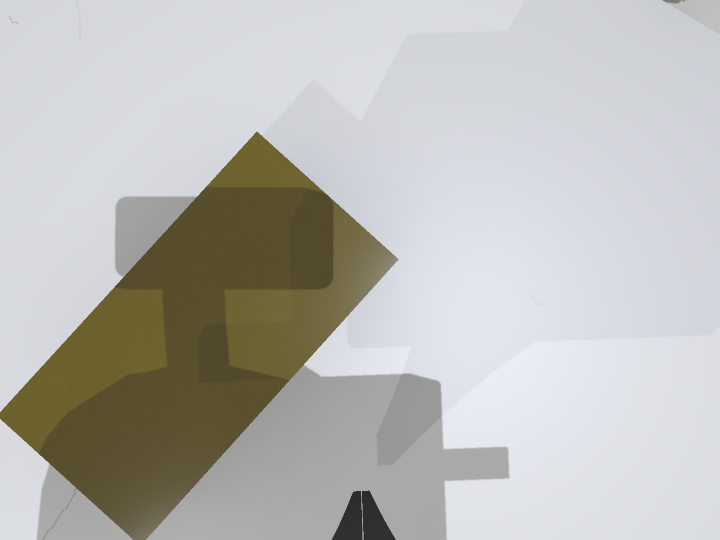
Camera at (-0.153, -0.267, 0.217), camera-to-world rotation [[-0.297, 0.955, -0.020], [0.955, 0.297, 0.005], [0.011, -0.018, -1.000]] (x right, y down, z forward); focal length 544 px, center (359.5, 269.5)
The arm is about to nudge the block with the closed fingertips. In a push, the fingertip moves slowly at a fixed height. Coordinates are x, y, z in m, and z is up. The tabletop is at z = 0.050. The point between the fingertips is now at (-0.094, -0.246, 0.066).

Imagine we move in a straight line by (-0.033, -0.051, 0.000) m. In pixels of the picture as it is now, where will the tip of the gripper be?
(219, 337)

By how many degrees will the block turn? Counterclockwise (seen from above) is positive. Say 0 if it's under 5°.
0
